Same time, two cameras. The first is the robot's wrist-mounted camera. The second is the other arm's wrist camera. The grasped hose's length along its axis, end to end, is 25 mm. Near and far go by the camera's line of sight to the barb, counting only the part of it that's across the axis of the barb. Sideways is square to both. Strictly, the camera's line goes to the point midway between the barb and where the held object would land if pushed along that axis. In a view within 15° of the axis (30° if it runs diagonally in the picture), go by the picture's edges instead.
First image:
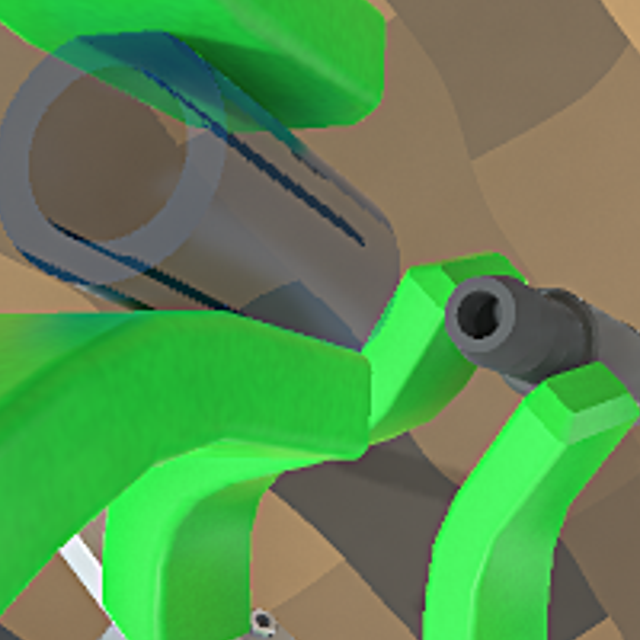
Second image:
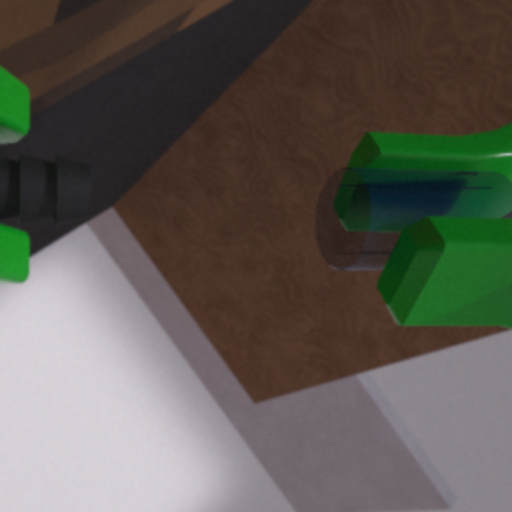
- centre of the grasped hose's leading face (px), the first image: (306,278)
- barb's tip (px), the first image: (479,314)
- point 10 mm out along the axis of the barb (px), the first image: (439,296)
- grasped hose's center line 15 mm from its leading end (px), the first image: (200,212)
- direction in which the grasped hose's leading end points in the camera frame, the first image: [0.28, 0.12, 0.95]
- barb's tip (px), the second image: (89,191)
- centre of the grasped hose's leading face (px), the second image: (339,219)
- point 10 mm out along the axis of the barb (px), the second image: (158,193)
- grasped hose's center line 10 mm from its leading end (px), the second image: (399,219)
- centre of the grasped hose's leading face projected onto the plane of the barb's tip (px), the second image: (89,213)
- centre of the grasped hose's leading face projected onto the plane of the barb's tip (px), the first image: (489,349)
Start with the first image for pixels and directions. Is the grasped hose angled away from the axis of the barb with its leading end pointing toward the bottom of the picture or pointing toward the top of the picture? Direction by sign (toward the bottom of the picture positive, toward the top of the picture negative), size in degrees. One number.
6
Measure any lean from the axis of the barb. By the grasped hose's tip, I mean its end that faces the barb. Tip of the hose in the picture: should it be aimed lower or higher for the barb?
higher
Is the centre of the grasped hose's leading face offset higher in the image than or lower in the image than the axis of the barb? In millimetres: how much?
2.8 mm lower
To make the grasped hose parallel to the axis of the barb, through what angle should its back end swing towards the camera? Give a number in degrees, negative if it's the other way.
0
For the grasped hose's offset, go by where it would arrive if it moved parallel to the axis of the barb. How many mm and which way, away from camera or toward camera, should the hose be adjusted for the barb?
2.4 mm away from the camera.
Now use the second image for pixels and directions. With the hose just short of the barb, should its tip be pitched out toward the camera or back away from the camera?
Back away from the camera
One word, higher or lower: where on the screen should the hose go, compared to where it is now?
higher
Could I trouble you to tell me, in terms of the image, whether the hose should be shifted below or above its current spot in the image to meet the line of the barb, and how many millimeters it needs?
Above, 3.0 mm
